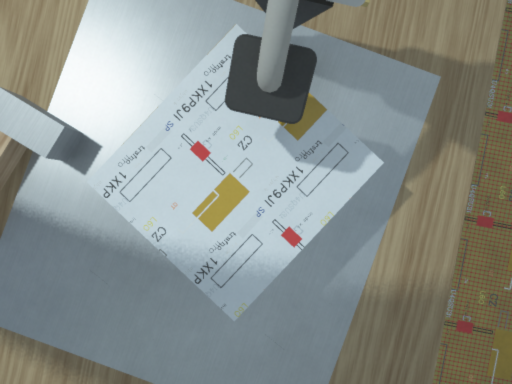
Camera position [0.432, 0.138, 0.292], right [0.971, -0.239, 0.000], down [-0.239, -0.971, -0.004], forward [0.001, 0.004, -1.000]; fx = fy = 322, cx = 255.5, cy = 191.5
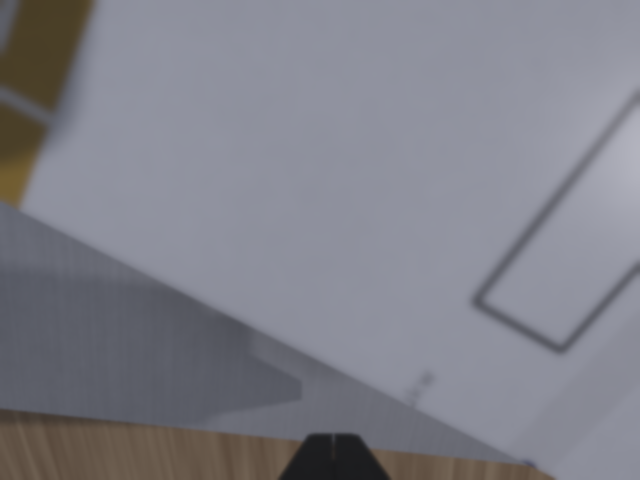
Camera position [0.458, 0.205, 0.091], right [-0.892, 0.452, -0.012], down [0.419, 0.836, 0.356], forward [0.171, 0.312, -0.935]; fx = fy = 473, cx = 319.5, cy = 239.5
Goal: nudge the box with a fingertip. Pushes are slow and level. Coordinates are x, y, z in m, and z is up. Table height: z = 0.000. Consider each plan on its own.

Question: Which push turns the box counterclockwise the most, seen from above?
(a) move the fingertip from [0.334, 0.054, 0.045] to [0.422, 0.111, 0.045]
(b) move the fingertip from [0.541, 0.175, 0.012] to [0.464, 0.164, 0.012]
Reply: (a)

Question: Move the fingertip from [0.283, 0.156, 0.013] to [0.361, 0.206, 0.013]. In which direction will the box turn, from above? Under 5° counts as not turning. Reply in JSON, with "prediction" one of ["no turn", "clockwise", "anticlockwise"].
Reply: {"prediction": "clockwise"}

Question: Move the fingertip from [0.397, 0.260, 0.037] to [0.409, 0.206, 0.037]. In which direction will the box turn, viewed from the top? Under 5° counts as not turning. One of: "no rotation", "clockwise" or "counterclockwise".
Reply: no rotation

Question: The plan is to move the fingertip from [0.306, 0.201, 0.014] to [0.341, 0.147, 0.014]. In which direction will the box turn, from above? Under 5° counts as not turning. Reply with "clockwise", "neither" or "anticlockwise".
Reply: anticlockwise

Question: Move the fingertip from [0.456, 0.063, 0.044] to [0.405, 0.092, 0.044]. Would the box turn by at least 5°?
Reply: Yes.

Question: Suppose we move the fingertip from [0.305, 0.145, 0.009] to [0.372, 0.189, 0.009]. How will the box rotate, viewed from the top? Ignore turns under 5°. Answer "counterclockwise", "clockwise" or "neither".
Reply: clockwise
